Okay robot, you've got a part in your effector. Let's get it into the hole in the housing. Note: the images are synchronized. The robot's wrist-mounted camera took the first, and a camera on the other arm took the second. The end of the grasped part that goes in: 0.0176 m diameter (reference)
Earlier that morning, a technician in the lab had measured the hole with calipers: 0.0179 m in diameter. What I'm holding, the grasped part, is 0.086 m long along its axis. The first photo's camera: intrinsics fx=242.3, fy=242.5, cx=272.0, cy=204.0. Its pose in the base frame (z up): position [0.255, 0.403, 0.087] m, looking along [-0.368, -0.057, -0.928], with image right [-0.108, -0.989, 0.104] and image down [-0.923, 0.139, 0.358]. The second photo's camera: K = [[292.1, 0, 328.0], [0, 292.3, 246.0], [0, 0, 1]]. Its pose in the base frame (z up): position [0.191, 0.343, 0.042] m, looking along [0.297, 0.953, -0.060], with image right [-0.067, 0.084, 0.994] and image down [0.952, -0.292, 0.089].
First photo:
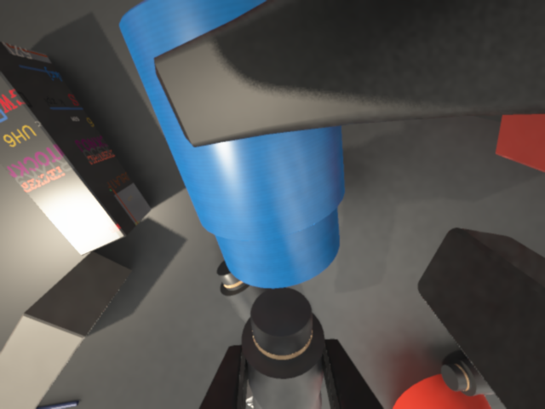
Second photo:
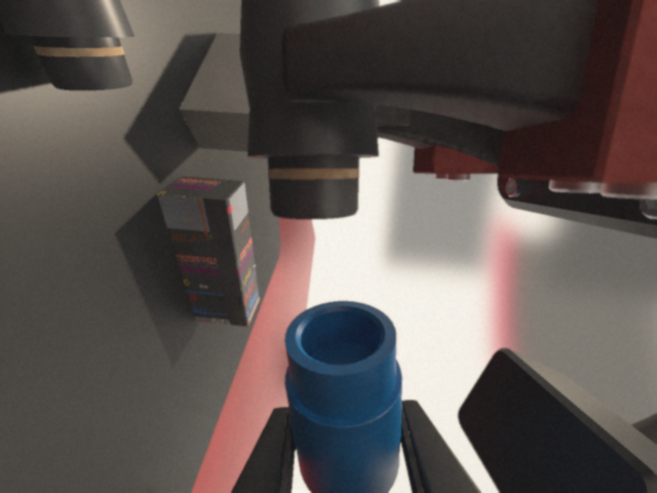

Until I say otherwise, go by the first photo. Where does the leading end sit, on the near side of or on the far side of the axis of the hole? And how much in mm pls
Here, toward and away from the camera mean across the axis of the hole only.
far side, 4 mm
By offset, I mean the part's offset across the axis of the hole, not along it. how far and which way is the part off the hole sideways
4 mm left
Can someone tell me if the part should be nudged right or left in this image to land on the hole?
It should be nudged right.
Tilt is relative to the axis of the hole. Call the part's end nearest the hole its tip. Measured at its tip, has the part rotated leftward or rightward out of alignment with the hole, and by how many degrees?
Rightward, 8°
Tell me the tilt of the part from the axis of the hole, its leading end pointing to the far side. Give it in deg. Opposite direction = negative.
3
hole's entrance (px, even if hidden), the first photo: (281, 242)
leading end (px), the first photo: (280, 309)
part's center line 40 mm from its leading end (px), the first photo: (286, 389)
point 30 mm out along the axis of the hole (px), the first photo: (300, 326)
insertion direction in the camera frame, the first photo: [-0.19, -0.85, -0.49]
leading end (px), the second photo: (314, 213)
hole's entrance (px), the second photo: (340, 331)
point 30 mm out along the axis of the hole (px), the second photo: (330, 197)
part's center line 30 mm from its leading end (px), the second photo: (311, 42)
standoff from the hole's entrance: 26 mm
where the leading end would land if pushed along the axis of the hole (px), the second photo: (324, 319)
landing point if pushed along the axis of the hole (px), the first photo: (260, 236)
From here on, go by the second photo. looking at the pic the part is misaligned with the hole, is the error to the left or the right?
to the left
